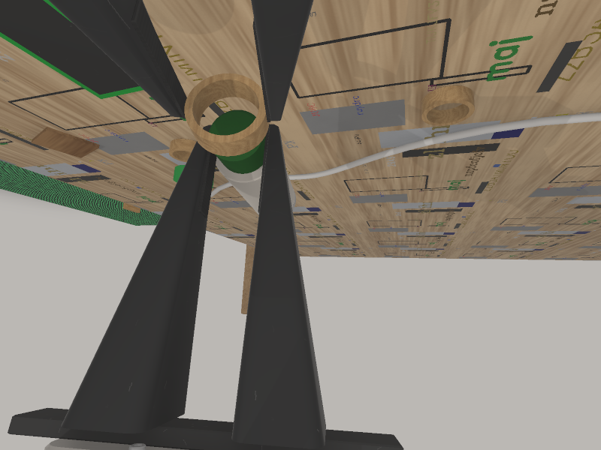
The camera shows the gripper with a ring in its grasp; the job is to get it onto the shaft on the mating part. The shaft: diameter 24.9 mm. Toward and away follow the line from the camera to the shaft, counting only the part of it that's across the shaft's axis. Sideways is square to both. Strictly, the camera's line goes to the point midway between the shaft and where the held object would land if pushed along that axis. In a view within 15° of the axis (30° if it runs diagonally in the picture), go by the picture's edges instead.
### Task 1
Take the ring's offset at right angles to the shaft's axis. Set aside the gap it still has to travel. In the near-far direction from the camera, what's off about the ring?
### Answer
It's too far from the camera.

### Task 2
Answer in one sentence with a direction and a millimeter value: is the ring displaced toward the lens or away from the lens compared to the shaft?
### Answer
It is displaced 1.8 mm away from the lens.

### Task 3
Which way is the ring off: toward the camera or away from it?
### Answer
Away from the camera, 1.8 mm.

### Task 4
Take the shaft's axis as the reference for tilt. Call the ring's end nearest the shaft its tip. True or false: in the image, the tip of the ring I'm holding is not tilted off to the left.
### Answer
False

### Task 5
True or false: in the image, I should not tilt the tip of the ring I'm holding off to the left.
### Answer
True

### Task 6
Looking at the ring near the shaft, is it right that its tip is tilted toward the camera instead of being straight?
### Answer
Yes

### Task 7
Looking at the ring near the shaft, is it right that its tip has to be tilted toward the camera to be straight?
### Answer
No

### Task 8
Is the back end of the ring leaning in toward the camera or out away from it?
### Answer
away

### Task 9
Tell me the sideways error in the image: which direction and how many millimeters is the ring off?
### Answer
Right, 1.1 mm

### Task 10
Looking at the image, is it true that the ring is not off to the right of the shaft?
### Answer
No
